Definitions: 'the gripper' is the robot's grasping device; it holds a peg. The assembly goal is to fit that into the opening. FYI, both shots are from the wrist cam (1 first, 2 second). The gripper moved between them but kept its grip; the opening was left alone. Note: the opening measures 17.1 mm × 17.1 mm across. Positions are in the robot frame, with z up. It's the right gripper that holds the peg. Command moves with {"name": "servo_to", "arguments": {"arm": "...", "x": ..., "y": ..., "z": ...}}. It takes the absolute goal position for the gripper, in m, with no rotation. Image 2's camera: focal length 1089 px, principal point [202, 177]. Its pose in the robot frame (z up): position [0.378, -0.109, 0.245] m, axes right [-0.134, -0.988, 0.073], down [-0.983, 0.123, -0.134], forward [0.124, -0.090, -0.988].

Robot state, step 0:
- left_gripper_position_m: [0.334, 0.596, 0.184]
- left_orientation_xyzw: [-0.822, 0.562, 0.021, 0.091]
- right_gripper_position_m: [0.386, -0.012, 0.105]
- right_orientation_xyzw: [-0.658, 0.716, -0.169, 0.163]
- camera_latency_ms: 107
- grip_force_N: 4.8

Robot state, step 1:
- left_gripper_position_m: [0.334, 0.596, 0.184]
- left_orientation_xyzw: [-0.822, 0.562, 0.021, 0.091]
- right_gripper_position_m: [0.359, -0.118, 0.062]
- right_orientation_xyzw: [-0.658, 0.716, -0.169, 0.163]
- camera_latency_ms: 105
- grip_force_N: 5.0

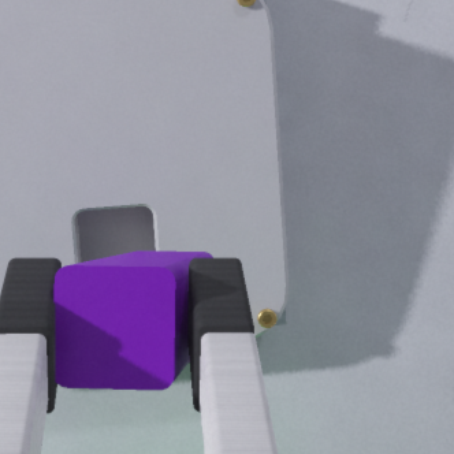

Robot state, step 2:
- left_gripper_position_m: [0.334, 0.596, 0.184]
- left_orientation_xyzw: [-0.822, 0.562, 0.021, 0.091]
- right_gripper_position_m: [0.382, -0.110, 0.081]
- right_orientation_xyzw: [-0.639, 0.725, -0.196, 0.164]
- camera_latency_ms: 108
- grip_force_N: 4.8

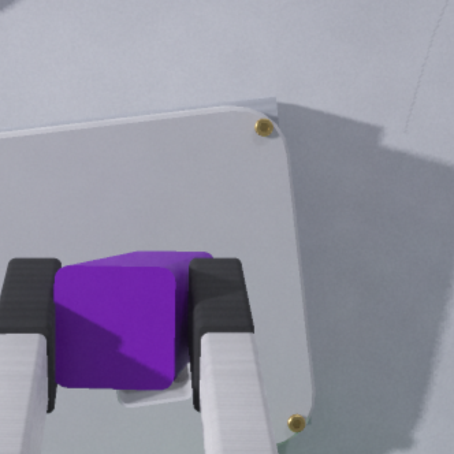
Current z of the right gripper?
0.081
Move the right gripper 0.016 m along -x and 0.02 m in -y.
{"name": "servo_to", "arguments": {"arm": "right", "x": 0.366, "y": -0.130, "z": 0.081}}
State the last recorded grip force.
4.8 N
